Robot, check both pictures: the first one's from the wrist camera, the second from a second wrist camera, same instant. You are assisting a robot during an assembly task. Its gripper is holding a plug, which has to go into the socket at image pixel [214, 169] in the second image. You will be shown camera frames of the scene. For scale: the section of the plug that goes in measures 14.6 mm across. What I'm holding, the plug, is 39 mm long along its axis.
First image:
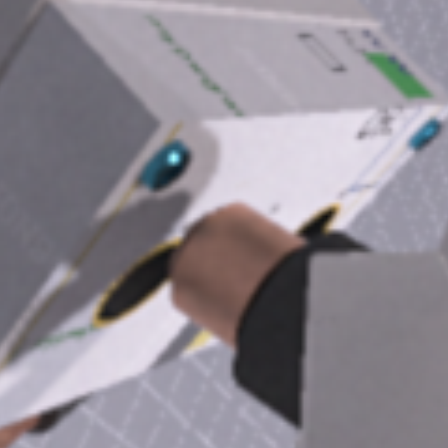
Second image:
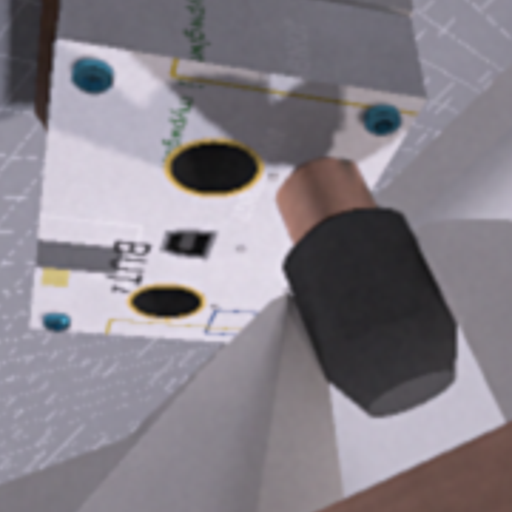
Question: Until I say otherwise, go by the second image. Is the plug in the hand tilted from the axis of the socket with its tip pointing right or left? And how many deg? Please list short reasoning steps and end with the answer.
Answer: Tip at (313, 176)
30 mm back along its center line: (386, 339)
If it were straight, that would be at (328, 347)
The difference has a component of 59.5 px right
At about 7.0 px/mm, that's 59.5 / 7.0 = 8.5 mm
Its rear end leans asin(8.5 / 30) = 16° that way, so its tip points left
So: Left, 16 degrees
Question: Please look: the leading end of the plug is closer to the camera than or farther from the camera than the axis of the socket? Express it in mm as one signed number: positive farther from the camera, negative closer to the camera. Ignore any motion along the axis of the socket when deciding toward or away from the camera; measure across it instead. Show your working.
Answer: The second image: tip at (313, 176), socket at (214, 169)
The first image: tip at (198, 248), socket at (142, 282)
Let g be the gap along the axis, d the offset away from the second image's camera, and s the offset to the right in the second image
s ≈ 16.3 mm
In the second image it looks 1.2 mm out along the axis: 0.8 g + 0.6 d - 0.04 s = 1.2
In the first image it looks 7.5 mm across the axis (right is positive): 0.73 d + 0.68 s = 7.5
Solving: g = 6.0 mm, d = -4.9 mm
So: -4.9
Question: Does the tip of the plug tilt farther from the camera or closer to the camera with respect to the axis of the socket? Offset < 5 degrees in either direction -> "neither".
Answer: neither
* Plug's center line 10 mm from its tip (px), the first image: (264, 292)
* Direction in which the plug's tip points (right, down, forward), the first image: [-0.73, -0.55, 0.41]
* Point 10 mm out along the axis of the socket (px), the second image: (214, 218)
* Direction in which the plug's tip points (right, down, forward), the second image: [-0.34, -0.79, 0.51]
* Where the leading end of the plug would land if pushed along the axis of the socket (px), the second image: (310, 147)
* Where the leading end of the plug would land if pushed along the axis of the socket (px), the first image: (165, 211)
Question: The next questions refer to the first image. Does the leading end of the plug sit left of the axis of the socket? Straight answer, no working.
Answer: No
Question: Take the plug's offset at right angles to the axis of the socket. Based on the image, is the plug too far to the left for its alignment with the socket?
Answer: No
